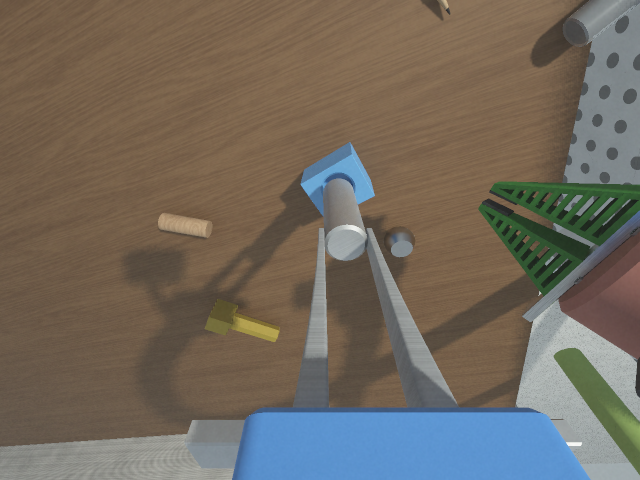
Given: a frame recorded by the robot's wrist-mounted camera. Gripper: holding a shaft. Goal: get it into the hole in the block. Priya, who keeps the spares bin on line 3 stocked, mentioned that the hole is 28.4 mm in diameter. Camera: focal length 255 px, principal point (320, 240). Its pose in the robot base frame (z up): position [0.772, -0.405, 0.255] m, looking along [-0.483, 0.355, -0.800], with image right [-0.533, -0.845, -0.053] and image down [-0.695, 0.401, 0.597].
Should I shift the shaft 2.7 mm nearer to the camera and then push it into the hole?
No. That move goes the wrong way. Swing the shaft's rear end 3 deg to the left and 4 deg further from the camera, pivoting on its tip. Move the shaft 2.7 mm further from the camera. Then slide it straight in.

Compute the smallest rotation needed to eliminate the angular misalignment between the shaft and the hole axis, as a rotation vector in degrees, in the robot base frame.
[-5, -2, 0]

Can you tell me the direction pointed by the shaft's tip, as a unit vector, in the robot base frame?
[-0.03, 0.08, -1.00]

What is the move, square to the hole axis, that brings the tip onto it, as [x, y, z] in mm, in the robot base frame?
[-2.3, 1.4, 0.0]

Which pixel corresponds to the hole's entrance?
(338, 189)

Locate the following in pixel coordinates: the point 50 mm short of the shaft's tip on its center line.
(342, 219)

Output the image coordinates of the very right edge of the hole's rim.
(353, 188)

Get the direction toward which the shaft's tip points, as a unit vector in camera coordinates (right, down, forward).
[0.00, -0.54, 0.84]

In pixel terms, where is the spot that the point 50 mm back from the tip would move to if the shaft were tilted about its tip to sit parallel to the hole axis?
(338, 223)

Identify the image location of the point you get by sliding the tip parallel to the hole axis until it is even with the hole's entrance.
(338, 186)
